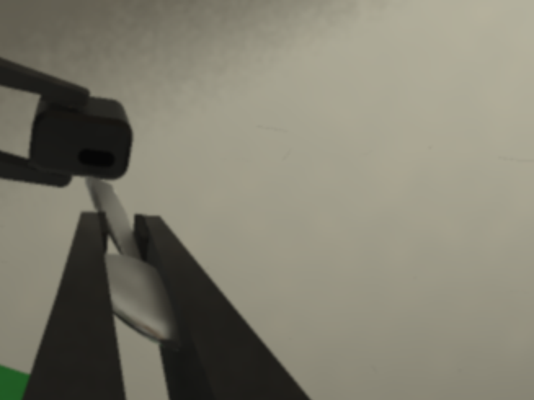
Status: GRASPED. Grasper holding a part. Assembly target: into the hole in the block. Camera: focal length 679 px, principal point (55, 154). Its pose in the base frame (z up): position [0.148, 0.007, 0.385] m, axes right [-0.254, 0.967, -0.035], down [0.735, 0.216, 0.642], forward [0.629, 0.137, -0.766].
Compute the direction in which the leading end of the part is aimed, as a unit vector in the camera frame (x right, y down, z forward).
[-0.04, -0.19, 0.98]

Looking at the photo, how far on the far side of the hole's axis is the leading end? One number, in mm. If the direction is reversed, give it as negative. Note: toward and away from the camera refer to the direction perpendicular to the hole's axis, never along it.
8.1

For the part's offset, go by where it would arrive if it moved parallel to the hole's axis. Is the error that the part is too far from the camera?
Yes

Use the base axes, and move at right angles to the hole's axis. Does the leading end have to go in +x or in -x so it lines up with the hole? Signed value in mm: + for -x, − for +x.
7.0

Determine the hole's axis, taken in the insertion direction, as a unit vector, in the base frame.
[0.41, 0.10, -0.91]

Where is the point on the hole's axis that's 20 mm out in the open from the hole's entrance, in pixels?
(98, 174)

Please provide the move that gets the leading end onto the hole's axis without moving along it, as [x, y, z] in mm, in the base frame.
[-7.0, -2.3, -3.4]

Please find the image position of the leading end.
(97, 181)

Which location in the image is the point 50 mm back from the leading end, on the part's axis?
(115, 222)

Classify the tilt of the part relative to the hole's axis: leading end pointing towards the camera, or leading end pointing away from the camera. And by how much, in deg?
Away, 3°

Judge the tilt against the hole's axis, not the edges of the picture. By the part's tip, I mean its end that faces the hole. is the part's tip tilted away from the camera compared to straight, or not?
yes

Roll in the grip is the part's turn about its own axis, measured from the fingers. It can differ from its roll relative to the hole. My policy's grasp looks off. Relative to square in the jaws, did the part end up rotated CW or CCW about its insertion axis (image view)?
CW

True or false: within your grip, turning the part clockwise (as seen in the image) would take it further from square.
True

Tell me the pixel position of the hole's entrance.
(96, 158)

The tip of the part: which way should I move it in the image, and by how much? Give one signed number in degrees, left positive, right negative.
-4°

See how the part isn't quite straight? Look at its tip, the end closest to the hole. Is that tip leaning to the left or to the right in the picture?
Left

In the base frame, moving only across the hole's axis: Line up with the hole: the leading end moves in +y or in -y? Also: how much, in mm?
-y, 2.3 mm

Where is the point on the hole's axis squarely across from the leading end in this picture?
(96, 159)

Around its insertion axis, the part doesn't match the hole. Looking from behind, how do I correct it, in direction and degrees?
Counter-clockwise by 15°

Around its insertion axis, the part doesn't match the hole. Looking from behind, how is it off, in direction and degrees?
Clockwise by 15°

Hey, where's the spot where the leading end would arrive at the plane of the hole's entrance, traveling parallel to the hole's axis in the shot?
(97, 179)

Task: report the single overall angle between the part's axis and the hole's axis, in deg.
6°
